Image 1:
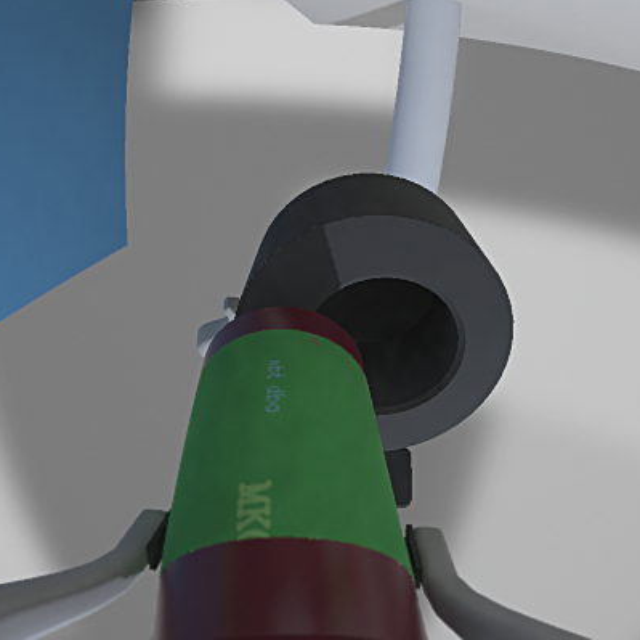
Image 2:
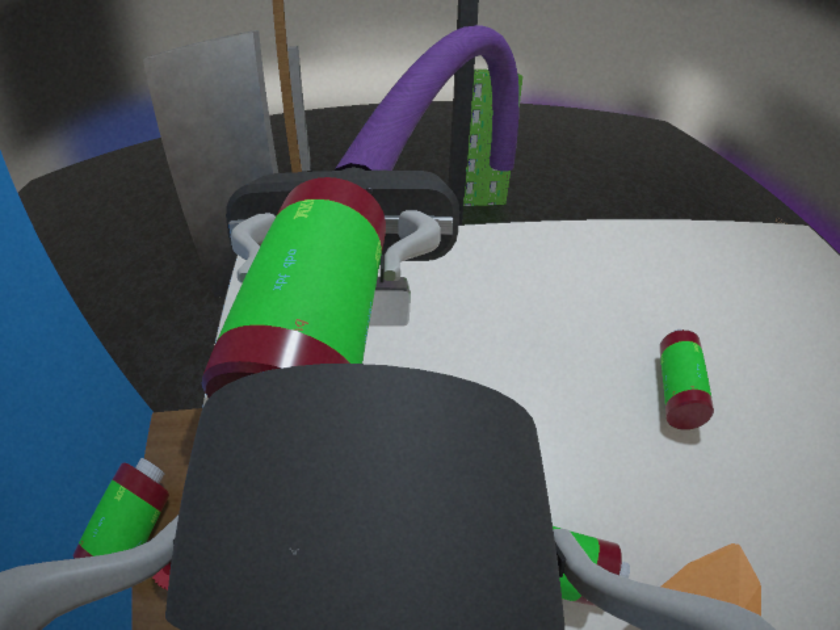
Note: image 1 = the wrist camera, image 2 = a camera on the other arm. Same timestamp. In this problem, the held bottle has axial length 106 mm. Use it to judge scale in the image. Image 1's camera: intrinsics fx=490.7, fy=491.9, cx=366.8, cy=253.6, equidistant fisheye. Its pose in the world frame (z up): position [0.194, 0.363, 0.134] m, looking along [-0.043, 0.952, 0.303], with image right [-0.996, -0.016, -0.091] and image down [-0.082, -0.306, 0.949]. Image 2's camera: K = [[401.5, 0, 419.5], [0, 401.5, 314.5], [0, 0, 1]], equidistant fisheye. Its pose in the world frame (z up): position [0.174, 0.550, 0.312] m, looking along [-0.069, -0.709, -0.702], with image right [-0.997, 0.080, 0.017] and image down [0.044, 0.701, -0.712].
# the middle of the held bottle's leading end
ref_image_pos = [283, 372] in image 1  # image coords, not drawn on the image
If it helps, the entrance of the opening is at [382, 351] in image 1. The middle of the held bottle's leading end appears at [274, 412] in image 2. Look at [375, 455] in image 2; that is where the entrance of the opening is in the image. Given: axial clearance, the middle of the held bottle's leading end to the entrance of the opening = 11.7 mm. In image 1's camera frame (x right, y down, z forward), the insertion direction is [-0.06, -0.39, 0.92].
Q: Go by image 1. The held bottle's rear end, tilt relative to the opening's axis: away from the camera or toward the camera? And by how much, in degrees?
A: Away, 0.1°

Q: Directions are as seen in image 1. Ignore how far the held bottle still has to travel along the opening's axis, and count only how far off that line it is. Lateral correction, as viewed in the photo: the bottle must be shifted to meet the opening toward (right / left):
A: Right

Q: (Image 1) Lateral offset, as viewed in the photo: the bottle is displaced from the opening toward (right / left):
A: Left

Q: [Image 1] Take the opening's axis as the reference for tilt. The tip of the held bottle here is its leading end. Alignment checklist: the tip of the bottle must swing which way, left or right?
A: right

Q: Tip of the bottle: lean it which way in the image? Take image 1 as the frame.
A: Right

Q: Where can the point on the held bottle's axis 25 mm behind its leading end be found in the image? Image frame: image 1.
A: [283, 429]

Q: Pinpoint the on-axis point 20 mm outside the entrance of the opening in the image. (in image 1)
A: [388, 390]

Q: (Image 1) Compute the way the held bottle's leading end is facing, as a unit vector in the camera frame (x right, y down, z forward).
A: [-0.14, -0.39, 0.91]

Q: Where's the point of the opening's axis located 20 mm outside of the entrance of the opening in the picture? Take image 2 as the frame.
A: [377, 393]

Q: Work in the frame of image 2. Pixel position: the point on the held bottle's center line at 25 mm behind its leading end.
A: [292, 345]

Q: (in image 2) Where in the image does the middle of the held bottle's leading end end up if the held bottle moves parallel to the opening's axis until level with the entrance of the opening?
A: [268, 448]

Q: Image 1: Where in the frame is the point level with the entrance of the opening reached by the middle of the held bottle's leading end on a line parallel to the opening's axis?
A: [286, 350]
